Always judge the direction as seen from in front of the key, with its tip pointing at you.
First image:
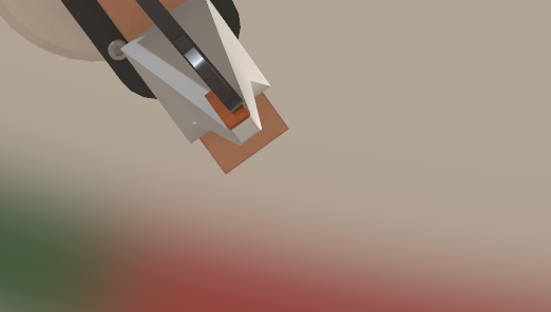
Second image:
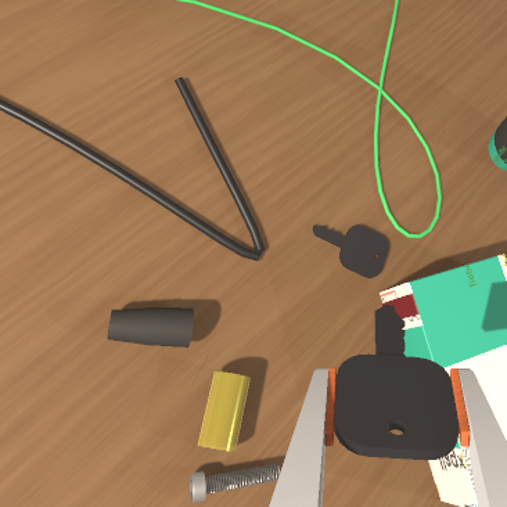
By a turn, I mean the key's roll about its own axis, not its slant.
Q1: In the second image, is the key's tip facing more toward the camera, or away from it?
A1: away

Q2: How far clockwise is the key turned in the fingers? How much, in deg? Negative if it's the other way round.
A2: -4.2
